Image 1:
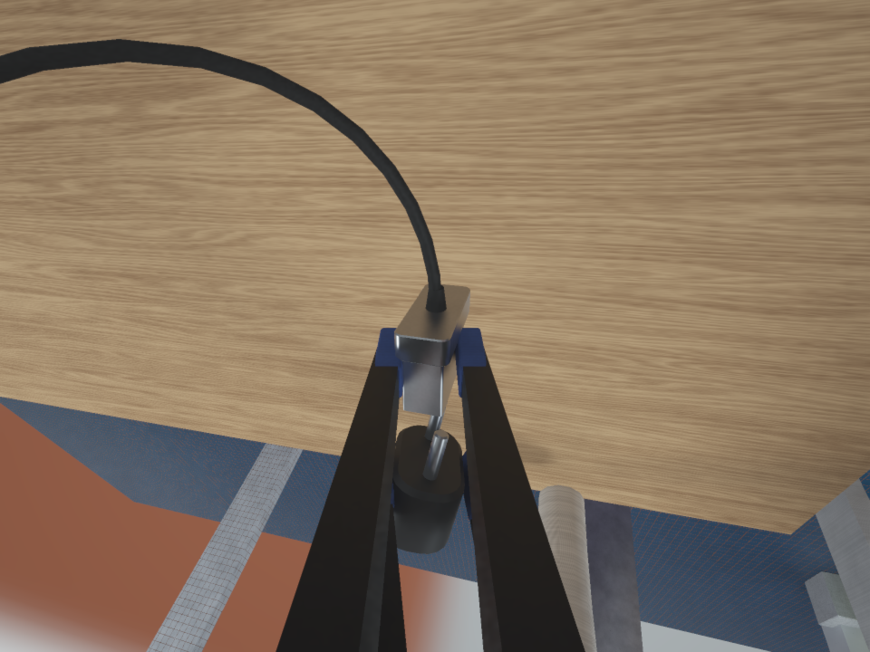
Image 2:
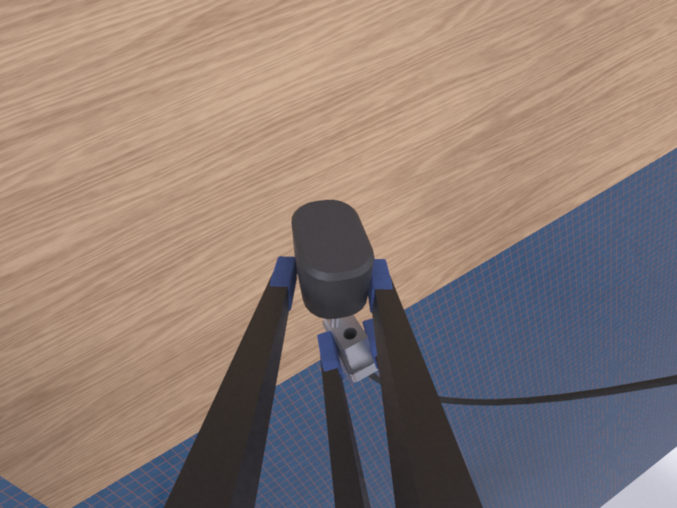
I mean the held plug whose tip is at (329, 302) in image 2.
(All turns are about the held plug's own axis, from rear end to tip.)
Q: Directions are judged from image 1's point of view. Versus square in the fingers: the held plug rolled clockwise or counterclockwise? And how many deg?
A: Clockwise, 13.9 degrees
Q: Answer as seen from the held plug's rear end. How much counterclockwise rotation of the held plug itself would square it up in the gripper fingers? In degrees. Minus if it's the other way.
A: -13.9
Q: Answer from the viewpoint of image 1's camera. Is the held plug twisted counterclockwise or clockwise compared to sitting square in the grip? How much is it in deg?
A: Clockwise, 13.9 degrees
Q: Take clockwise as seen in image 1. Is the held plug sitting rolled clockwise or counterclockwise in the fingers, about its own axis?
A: Clockwise
